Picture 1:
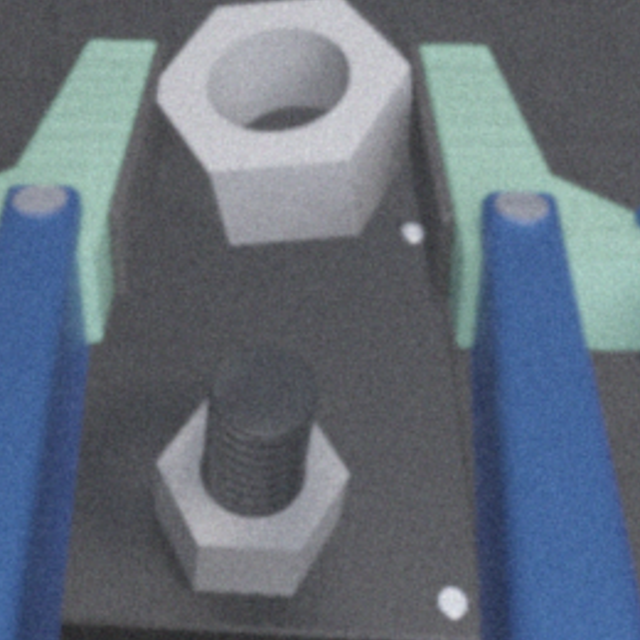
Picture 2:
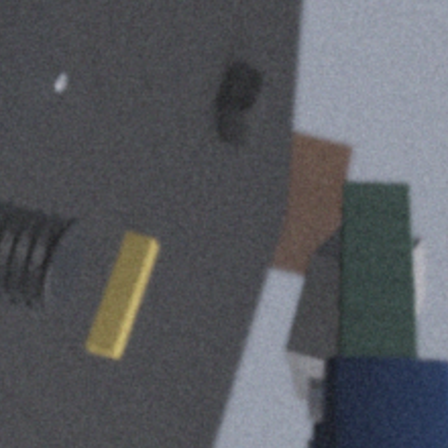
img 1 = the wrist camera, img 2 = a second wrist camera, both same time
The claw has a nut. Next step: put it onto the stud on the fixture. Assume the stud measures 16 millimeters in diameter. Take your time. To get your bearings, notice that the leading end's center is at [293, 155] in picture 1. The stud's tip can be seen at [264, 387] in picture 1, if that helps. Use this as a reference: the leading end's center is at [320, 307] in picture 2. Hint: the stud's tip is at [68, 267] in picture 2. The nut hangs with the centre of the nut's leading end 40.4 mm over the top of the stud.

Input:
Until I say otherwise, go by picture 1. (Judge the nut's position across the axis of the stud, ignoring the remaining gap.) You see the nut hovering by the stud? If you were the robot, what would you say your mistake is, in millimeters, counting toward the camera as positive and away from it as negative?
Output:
-5 mm
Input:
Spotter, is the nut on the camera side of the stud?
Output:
No
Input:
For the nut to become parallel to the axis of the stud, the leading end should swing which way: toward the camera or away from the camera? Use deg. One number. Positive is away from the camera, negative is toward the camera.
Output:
-9
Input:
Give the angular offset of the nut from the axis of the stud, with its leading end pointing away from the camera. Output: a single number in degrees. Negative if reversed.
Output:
9
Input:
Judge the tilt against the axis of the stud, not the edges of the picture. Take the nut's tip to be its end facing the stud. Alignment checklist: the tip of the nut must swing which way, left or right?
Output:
left
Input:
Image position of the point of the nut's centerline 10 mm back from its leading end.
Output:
[282, 99]
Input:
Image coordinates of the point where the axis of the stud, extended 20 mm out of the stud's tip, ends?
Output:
[277, 294]
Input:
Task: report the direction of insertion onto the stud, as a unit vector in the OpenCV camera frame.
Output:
[-0.10, 0.77, 0.63]
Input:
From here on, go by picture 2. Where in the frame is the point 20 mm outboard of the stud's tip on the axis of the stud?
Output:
[189, 299]
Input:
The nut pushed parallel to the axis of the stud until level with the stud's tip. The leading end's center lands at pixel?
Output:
[79, 244]
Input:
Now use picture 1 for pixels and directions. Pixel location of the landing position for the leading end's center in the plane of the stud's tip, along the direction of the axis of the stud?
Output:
[265, 361]
